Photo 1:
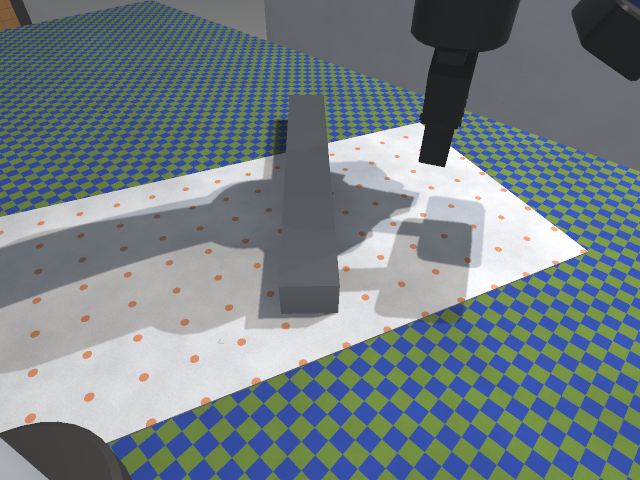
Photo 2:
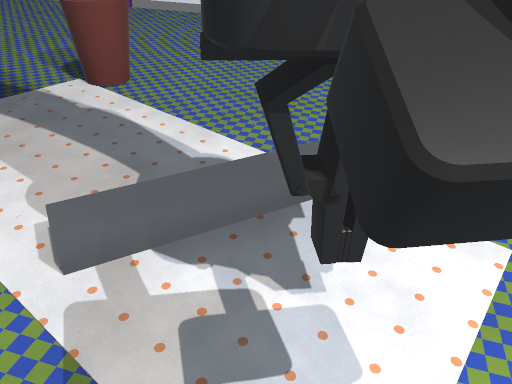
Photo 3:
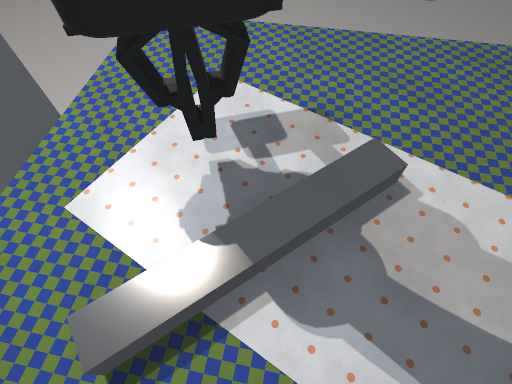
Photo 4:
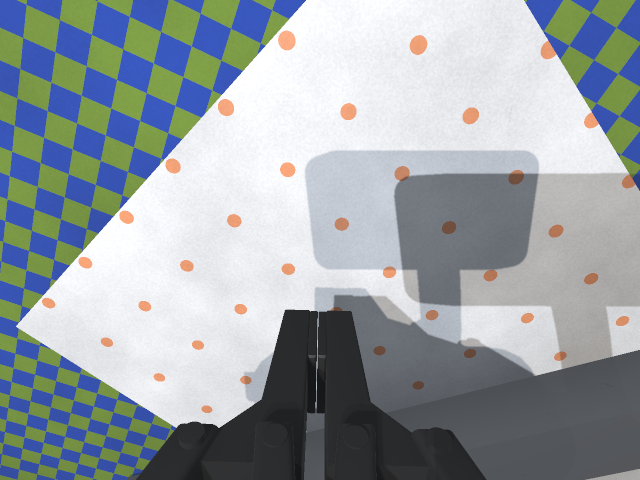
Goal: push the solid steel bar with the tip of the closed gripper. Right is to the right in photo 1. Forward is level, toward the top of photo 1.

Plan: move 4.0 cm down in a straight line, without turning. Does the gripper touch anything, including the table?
Yes
